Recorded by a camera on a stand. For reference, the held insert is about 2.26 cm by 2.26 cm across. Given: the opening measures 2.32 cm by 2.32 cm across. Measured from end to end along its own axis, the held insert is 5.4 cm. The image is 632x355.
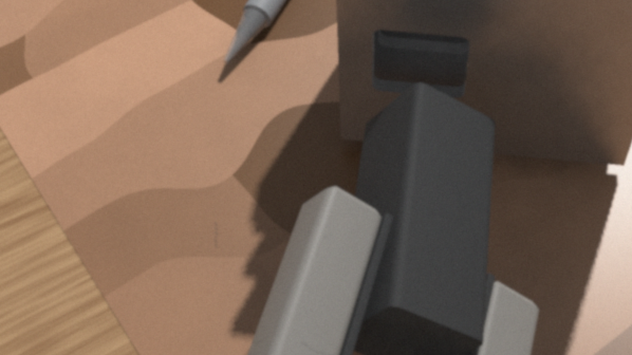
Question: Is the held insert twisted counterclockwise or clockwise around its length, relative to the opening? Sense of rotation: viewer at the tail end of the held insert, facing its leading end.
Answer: clockwise
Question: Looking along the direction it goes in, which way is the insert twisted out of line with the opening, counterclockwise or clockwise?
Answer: It's twisted 33° clockwise out of line.
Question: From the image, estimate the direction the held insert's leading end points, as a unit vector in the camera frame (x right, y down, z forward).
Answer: [0.08, -0.77, 0.63]
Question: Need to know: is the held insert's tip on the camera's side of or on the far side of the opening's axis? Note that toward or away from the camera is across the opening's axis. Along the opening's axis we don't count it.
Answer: camera's side
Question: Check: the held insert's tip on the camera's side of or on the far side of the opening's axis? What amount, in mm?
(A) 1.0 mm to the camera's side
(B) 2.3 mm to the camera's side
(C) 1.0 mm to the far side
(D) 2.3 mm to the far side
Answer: B
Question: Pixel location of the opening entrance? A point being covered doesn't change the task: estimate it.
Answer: (419, 64)
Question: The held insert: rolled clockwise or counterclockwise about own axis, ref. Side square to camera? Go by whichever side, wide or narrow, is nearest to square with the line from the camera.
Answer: clockwise
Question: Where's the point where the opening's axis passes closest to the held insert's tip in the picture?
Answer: (412, 128)
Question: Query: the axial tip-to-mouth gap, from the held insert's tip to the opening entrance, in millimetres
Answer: 19.3 mm
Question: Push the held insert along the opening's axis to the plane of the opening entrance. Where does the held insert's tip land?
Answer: (436, 60)
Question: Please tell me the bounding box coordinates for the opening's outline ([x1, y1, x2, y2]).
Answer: [372, 28, 470, 98]
